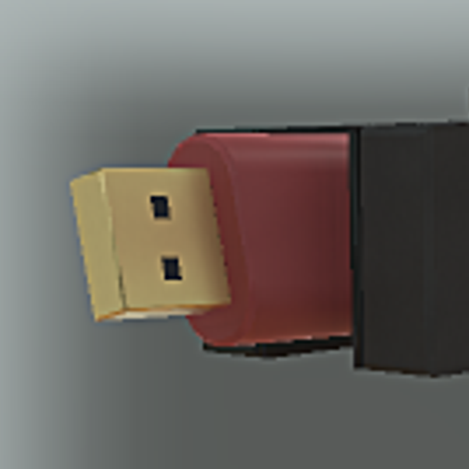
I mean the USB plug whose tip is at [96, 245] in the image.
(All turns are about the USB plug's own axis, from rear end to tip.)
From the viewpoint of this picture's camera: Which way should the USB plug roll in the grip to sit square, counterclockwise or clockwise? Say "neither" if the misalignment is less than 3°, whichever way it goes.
Clockwise
